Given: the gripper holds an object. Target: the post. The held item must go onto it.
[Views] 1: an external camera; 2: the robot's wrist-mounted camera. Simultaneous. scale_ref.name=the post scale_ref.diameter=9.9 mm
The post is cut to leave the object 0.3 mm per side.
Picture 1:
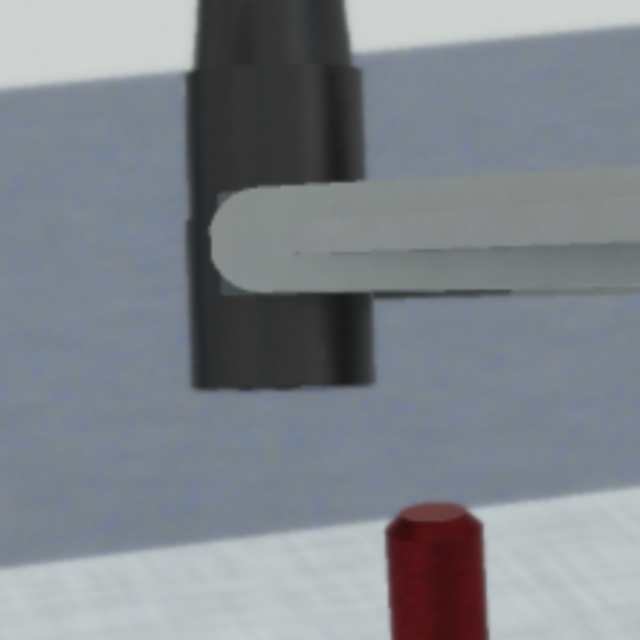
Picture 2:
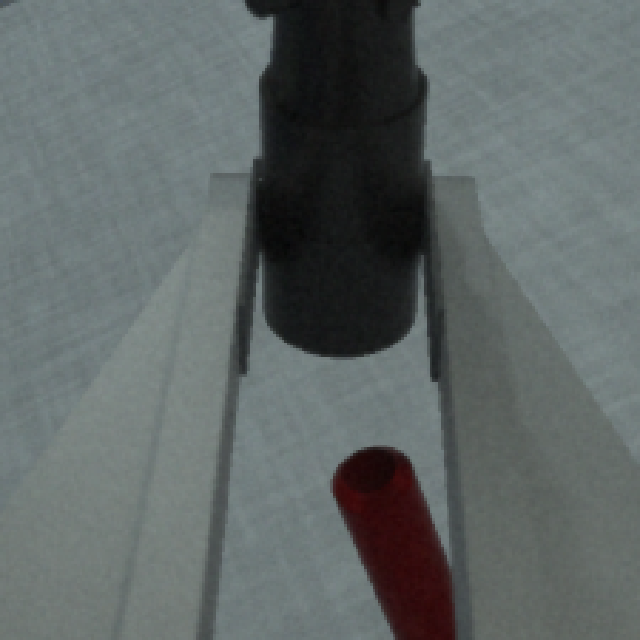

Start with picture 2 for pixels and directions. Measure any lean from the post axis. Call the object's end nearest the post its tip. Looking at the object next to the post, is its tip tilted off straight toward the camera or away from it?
Its tip is tilted off away from the camera.
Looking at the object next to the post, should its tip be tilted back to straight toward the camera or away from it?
Its tip should be tilted back toward the camera.
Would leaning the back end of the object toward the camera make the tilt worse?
Yes
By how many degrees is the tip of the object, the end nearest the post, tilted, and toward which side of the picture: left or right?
16° to the left
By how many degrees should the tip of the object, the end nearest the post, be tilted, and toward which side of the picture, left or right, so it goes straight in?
16° to the right
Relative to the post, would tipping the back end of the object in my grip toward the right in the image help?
No
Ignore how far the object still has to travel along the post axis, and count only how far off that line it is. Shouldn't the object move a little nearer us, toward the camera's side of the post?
Yes
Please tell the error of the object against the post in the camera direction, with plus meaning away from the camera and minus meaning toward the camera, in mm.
+14 mm
